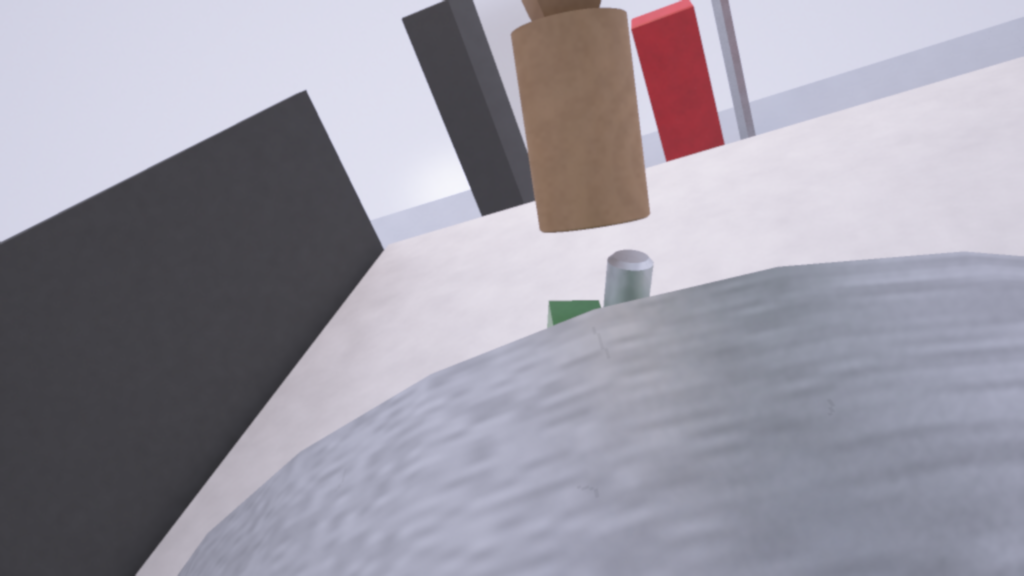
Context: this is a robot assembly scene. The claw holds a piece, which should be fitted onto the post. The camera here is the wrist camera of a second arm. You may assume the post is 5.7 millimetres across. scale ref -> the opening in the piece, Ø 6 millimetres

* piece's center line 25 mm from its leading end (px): (567, 17)
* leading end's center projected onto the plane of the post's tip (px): (593, 243)
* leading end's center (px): (594, 223)
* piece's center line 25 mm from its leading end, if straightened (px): (610, 8)
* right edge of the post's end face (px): (648, 257)
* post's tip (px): (630, 256)
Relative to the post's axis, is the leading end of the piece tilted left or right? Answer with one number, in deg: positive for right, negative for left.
12
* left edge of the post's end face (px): (613, 254)
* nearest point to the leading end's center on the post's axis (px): (633, 235)
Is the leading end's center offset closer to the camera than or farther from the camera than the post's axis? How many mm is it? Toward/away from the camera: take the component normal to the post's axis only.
farther, 3.2 mm
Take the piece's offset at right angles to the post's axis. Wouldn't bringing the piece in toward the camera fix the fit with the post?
Yes
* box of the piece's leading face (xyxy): [539, 214, 650, 233]
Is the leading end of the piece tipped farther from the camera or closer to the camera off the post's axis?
closer
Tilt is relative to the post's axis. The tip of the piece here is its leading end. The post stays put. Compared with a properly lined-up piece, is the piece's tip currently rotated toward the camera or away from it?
The tip is rotated 14° toward the camera.
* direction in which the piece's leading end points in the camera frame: [0.15, 0.97, 0.18]
